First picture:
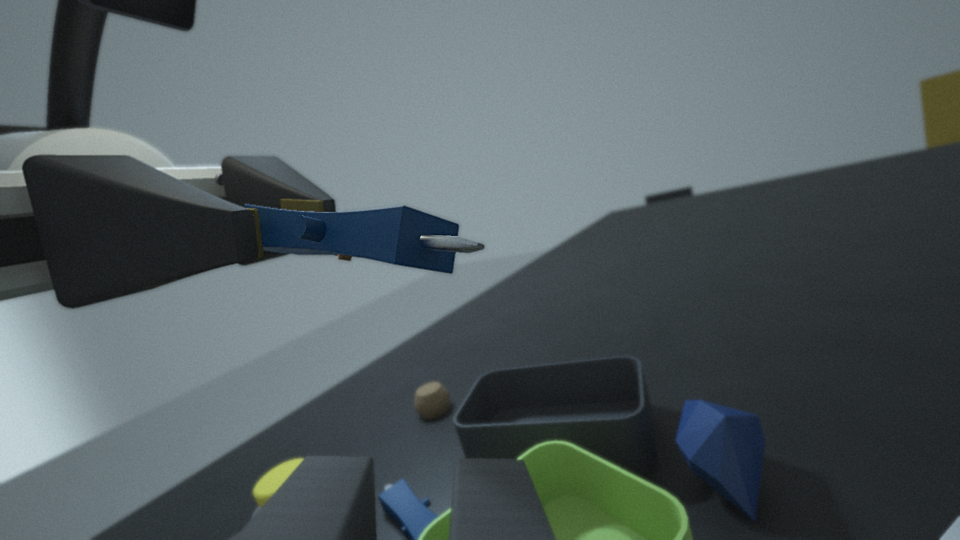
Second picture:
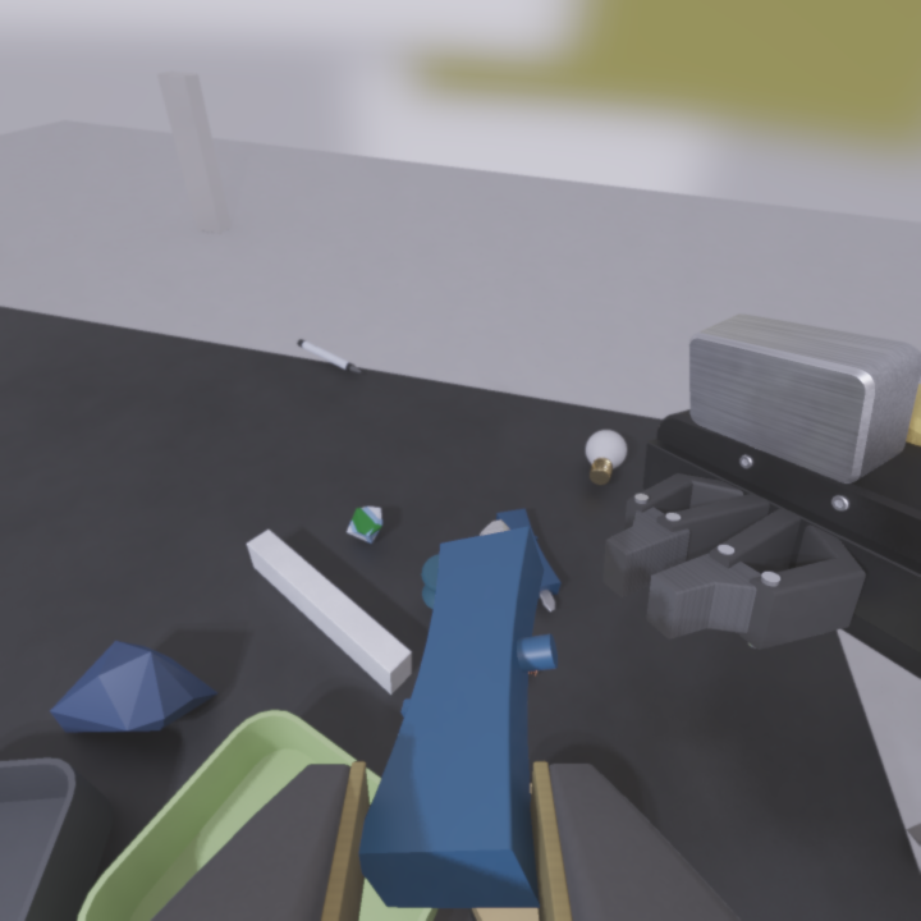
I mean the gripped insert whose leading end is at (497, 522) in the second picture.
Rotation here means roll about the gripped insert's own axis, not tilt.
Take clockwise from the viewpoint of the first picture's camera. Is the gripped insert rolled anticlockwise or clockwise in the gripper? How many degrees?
19.0° clockwise
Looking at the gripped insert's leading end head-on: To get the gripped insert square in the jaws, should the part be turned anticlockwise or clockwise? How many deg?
19.0° anticlockwise
